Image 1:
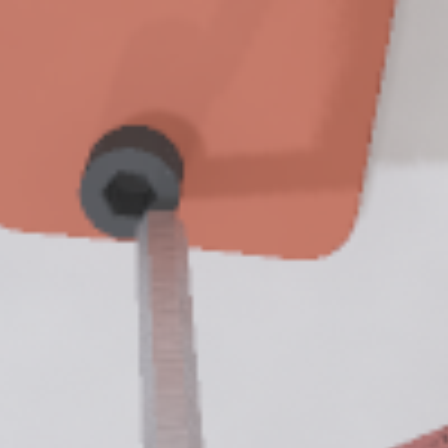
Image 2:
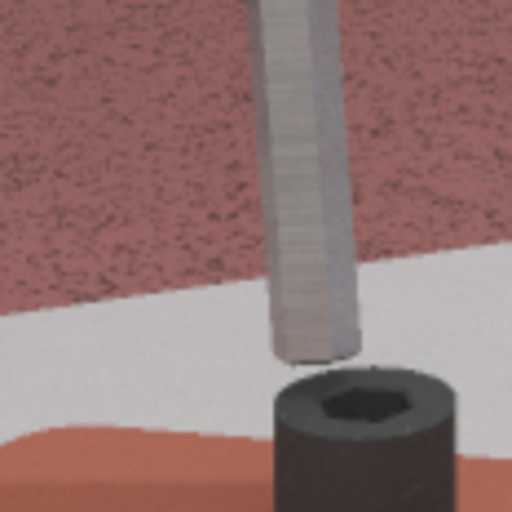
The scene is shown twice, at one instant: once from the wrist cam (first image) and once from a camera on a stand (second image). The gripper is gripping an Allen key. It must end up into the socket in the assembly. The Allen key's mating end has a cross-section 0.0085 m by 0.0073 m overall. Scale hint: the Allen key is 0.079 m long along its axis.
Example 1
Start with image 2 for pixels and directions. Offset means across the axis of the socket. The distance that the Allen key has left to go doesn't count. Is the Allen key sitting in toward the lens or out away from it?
out

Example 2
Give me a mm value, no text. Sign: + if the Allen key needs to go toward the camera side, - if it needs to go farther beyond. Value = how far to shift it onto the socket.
5.8

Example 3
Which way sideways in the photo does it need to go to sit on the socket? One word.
right

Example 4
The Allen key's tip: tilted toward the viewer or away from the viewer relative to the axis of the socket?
Toward

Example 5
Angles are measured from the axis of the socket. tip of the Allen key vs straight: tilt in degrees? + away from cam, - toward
-10.9°

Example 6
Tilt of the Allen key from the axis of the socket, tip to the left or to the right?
Right

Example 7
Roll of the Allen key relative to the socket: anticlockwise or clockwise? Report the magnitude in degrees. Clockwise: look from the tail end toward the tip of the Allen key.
7.4° anticlockwise
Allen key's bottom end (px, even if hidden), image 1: (160, 226)
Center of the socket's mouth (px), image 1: (129, 195)
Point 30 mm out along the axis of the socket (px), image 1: (111, 277)
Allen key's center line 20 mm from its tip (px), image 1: (164, 300)
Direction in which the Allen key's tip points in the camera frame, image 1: [-0.09, -0.75, 0.65]
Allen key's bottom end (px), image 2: (317, 357)
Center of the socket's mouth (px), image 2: (365, 401)
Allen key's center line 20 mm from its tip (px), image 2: (302, 148)
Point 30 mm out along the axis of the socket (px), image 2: (362, 93)
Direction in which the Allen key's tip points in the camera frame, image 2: [0.05, 0.99, 0.11]
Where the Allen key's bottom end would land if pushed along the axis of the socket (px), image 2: (318, 379)
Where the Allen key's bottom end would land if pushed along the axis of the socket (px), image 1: (161, 221)
